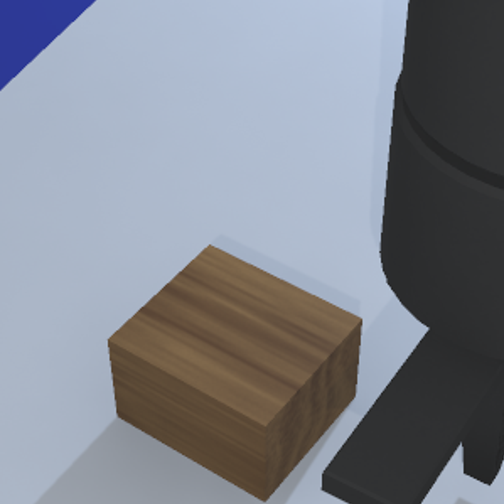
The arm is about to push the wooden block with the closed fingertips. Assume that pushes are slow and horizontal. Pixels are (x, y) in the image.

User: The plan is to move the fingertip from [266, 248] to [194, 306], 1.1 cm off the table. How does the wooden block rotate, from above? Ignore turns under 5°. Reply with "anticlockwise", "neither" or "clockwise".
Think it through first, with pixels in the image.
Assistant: In the image, it goes mostly left.
The center of mass is at [236, 369]. Projected to the push's height, it's at [236, 376].
The push's line passes above the center of mass.
Pushing left, above the center of mass, turns it counterclockwise.
Answer: anticlockwise
